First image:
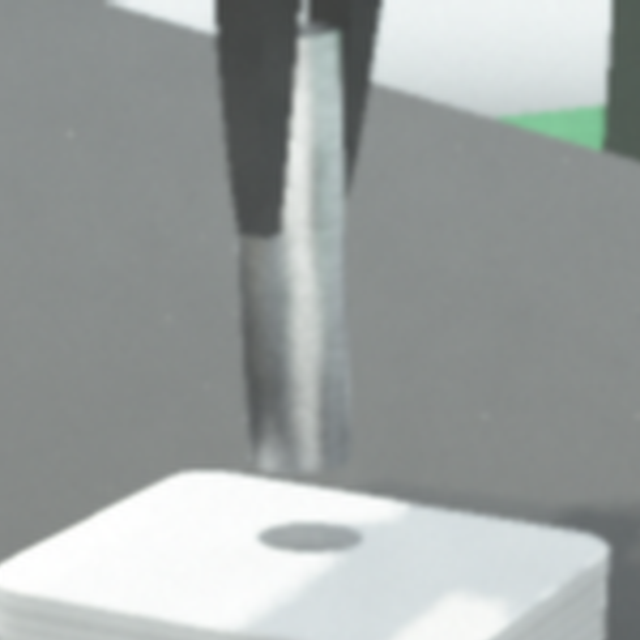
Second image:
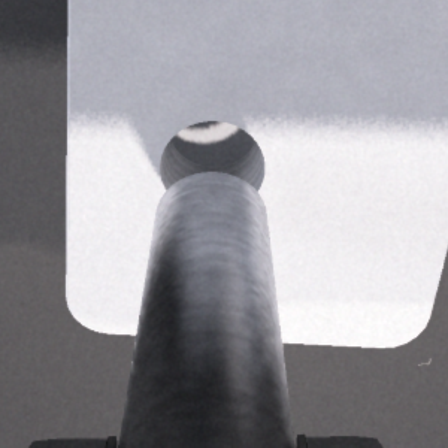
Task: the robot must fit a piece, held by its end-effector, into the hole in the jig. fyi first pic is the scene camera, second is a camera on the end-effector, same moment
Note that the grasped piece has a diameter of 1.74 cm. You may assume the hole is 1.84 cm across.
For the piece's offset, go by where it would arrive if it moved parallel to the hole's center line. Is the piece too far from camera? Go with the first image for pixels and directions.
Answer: Yes
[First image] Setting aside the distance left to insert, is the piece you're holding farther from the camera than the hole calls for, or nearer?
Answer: Farther
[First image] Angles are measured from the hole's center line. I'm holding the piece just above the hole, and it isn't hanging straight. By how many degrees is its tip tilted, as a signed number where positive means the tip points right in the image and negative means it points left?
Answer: 3°
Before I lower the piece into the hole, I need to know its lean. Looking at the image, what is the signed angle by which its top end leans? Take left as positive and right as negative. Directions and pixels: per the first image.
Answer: 3°
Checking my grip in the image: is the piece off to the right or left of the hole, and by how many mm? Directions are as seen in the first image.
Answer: Left, 1.5 mm
